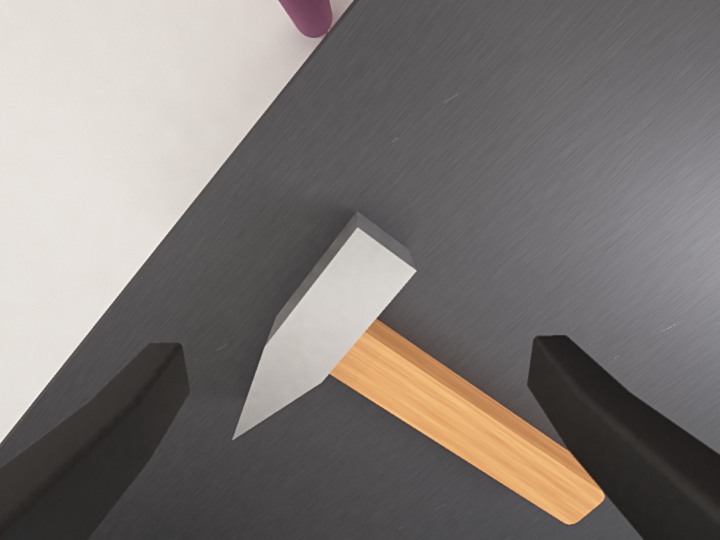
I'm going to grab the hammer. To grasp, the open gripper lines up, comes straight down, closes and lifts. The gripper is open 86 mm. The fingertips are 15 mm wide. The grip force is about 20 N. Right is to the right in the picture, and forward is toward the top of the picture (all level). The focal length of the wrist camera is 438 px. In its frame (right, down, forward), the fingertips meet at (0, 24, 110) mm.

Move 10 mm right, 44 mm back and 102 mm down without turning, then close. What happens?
A finger hits the hammer on the way in.

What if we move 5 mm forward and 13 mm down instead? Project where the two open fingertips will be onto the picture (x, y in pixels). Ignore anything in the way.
(200, 327) and (514, 321)
